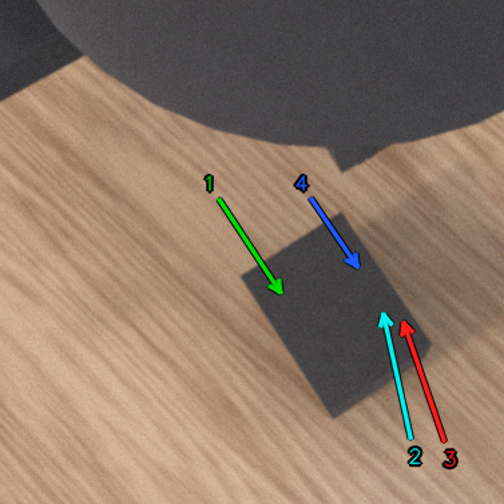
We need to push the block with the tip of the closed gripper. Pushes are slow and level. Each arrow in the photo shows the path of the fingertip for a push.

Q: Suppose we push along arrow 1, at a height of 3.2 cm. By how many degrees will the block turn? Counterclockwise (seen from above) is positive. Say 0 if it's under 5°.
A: 6
